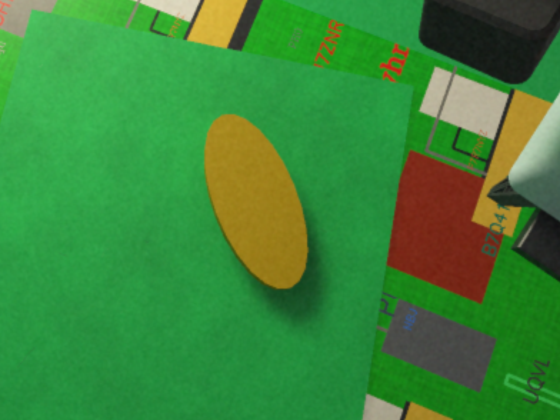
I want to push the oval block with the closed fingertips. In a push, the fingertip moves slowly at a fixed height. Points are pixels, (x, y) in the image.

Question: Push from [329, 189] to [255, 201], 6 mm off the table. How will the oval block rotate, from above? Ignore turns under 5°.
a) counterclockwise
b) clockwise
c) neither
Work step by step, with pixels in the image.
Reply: In the image, it goes mostly left.
The center of mass is at [254, 201].
The push's line passes through the center of mass.
Pushing left, through the center of mass, slides it with almost no turn.
Answer: c
